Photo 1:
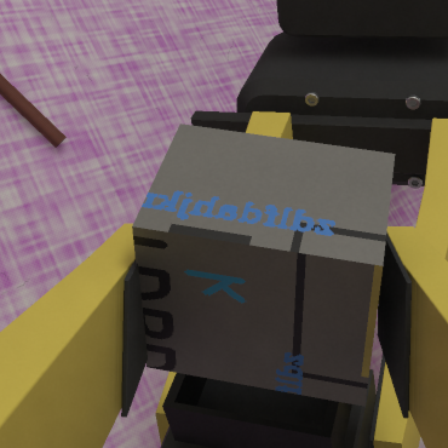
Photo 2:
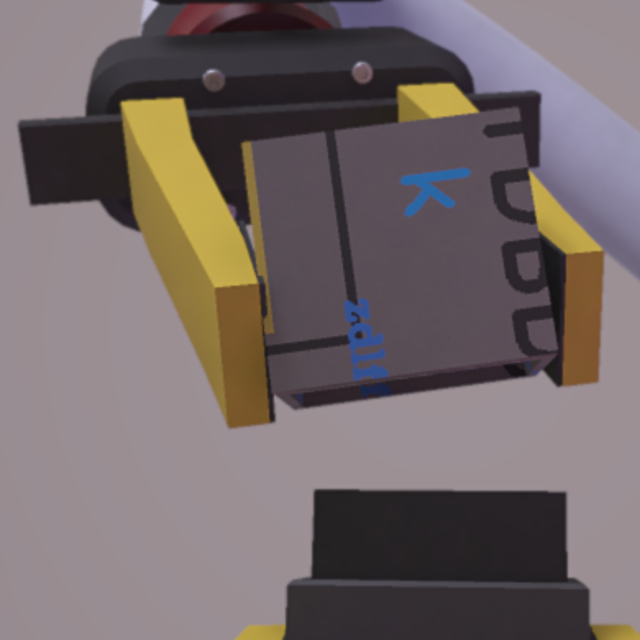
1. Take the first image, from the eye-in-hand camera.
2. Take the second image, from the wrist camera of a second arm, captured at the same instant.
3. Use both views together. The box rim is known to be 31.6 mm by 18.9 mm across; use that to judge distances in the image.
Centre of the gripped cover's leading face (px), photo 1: x=268, y=326
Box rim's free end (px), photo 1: x=259, y=373
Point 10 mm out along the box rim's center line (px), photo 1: x=251, y=339
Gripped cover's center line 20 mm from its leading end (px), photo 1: x=270, y=246
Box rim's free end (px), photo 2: x=444, y=493
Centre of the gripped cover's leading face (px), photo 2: x=416, y=384
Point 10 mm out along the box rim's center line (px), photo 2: x=445, y=418
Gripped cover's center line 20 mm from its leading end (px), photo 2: x=396, y=242
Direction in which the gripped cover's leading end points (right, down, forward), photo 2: [0.14, 0.98, -0.15]
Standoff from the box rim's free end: 14.5 mm
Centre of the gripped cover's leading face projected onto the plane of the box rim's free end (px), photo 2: x=414, y=493
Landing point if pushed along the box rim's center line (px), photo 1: x=280, y=376
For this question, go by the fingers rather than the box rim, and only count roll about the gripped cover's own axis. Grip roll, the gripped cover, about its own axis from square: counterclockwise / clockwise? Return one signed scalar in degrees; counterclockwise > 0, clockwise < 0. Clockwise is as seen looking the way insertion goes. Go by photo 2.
-11
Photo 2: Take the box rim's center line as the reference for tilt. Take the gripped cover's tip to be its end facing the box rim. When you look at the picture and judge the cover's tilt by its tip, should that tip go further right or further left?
The tip should go further left.
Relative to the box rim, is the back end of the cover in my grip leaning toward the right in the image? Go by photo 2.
No
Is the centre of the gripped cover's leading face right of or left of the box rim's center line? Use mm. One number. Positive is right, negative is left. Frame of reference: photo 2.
-4.0
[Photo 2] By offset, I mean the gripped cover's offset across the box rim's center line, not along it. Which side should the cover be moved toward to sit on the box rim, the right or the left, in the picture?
right
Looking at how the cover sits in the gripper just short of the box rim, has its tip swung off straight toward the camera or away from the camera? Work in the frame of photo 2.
Its tip has swung 2° away from the camera.
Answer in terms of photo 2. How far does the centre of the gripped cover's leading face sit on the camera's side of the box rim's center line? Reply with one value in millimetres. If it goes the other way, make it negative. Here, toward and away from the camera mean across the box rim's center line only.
-0.3
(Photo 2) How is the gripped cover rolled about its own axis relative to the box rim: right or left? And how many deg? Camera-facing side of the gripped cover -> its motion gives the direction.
5° right
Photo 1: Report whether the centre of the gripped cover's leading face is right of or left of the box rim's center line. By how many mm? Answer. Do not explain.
3.5 mm right
